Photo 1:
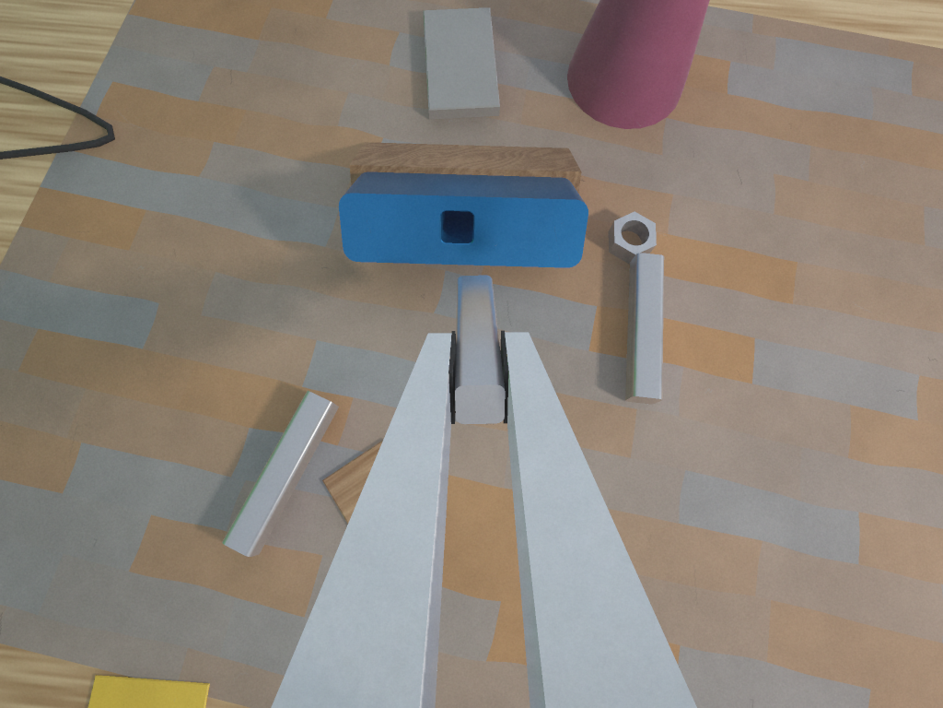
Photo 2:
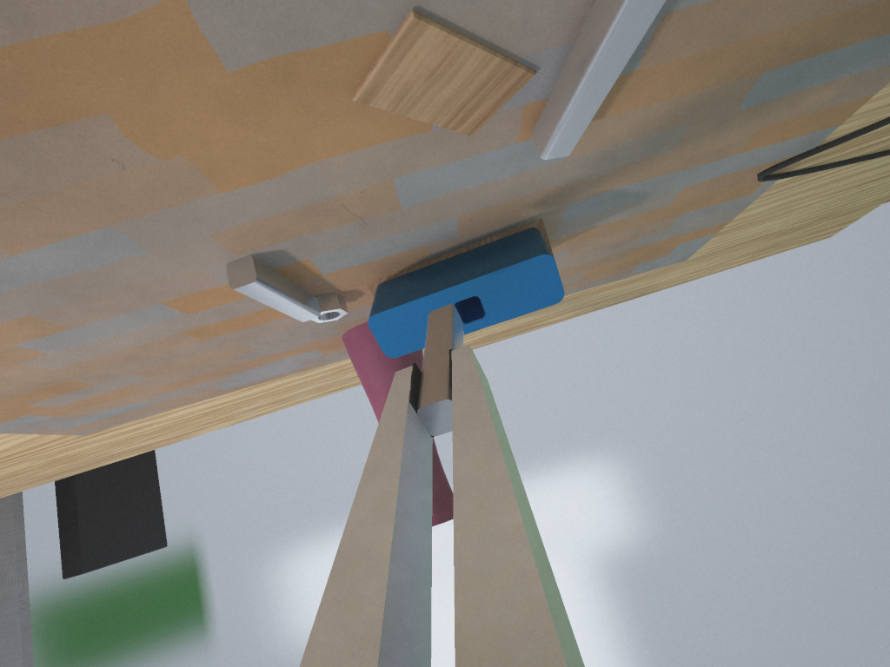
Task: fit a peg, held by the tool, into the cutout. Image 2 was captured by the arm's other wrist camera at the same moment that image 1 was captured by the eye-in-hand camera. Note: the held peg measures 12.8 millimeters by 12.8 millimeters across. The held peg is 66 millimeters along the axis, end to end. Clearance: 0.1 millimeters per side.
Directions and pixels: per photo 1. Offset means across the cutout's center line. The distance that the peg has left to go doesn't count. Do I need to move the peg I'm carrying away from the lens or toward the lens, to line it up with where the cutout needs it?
I need to move it toward the lens.
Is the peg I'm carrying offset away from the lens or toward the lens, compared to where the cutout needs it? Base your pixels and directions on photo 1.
It's offset away from the lens.
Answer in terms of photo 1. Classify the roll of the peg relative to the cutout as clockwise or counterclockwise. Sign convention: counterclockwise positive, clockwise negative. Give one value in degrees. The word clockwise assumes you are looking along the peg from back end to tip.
3
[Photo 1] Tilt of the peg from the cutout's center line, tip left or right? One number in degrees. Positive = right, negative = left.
-1
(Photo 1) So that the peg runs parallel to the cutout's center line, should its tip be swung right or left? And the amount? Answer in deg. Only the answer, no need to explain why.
1° right
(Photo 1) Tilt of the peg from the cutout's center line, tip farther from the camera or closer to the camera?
closer
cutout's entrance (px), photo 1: (457, 227)
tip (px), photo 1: (474, 291)
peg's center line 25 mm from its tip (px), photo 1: (476, 325)
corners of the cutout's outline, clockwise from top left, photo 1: (440, 211), (474, 212), (472, 244), (440, 243)
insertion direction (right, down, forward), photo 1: [0.01, -0.52, 0.85]
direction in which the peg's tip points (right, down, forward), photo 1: [-0.01, -0.55, 0.84]
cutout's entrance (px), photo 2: (470, 310)
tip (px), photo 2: (445, 319)
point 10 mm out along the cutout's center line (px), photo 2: (471, 320)
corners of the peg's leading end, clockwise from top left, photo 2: (426, 313), (453, 302), (465, 326), (438, 336)
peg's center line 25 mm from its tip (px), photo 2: (444, 350)
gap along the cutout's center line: 28.3 mm
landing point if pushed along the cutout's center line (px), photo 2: (445, 291)
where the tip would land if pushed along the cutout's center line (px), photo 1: (474, 262)
